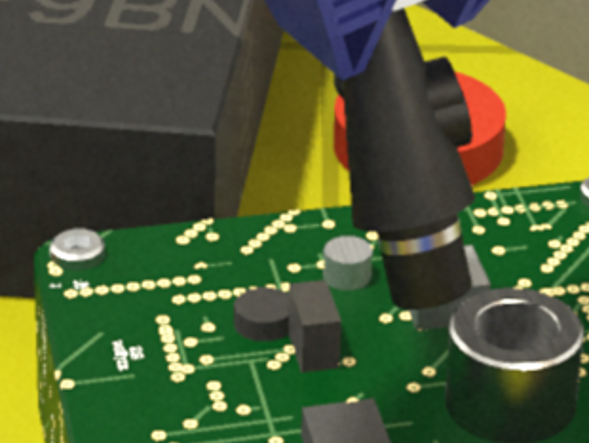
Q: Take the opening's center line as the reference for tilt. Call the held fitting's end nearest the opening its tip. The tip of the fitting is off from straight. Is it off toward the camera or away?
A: toward
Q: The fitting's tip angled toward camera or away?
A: toward
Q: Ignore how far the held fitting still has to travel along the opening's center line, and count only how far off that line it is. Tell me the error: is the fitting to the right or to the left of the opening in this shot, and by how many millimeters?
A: To the left, 10.1 millimeters
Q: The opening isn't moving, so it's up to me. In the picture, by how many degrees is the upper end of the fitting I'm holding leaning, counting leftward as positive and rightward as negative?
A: 16°
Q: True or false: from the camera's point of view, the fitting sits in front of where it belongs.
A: True
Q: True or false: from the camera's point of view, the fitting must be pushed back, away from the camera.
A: True
